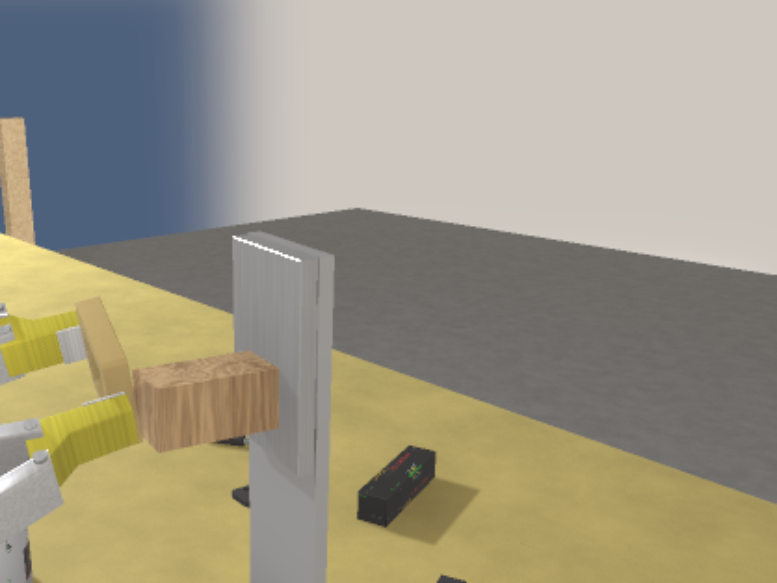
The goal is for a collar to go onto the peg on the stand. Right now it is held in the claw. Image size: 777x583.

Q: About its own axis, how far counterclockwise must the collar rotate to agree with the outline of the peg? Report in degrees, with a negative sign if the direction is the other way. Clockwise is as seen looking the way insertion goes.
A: 20

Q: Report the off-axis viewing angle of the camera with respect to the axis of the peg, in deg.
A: 72°

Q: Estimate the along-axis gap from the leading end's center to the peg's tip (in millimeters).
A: 8.1 mm

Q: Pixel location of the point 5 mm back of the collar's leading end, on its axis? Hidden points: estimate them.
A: (107, 372)

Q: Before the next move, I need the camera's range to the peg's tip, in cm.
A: 32.3 cm

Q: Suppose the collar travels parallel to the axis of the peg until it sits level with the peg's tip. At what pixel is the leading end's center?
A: (141, 365)

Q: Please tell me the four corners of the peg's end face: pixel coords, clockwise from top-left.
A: (132, 369), (155, 389), (158, 453), (135, 429)

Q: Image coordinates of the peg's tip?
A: (145, 410)

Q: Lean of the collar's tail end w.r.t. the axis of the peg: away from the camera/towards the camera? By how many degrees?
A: away, 11°

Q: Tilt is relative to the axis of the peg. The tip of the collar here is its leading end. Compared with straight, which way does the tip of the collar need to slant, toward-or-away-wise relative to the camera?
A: Away from the camera

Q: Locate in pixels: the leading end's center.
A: (120, 368)

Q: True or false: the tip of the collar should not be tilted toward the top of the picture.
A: True

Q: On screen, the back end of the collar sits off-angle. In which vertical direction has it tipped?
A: Down

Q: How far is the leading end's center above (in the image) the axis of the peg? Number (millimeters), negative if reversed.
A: 16.5

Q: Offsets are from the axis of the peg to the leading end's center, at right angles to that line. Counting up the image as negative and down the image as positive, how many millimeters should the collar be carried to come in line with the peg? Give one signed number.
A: +16.5 mm

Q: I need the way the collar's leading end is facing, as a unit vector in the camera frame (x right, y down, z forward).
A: [0.94, -0.28, 0.21]

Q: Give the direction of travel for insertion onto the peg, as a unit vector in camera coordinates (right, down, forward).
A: [0.90, -0.15, 0.40]

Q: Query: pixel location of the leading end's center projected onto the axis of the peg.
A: (124, 414)
